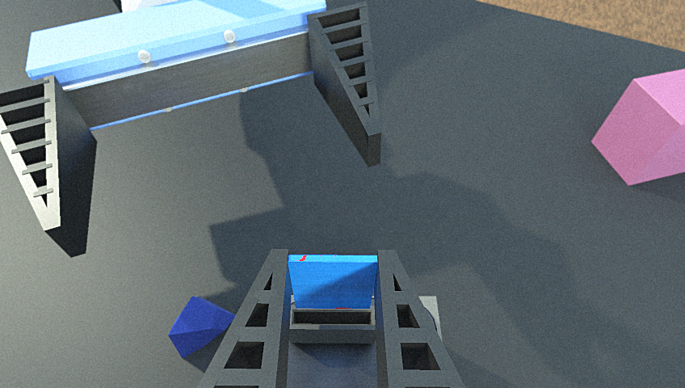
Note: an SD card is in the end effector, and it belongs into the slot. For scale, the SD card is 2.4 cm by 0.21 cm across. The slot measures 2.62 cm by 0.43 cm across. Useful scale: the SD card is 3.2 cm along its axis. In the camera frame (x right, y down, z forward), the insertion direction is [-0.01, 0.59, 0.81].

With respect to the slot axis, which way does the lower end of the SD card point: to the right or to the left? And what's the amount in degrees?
0°

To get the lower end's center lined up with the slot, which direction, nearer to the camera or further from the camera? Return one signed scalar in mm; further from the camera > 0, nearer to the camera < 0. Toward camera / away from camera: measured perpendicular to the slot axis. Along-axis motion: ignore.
-1.0

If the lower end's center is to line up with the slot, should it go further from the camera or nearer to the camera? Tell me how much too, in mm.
nearer, 1.0 mm
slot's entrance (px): (332, 317)
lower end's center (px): (332, 305)
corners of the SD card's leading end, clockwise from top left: (296, 302), (369, 303), (369, 309), (295, 308)
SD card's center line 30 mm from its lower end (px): (332, 261)
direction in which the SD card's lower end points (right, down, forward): [0.00, 0.59, 0.81]
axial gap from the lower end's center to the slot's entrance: 7.2 mm
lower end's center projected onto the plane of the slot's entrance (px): (332, 314)
